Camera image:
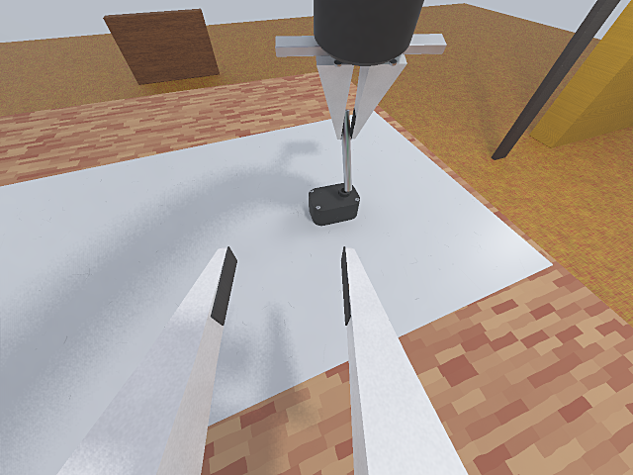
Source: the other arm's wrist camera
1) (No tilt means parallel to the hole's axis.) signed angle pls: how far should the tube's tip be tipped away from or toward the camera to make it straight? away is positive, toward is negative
+15°

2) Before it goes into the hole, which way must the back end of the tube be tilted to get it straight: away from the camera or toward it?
The back end must be tilted 15° toward the camera.

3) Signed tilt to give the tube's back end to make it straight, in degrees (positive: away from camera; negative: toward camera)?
-15°

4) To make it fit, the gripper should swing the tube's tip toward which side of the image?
Left

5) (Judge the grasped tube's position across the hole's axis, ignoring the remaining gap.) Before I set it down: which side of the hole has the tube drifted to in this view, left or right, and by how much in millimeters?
Right, 4 millimeters

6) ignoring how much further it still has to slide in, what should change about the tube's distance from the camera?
make it farther

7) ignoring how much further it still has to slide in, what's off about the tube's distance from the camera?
it's too close

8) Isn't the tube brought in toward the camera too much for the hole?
Yes
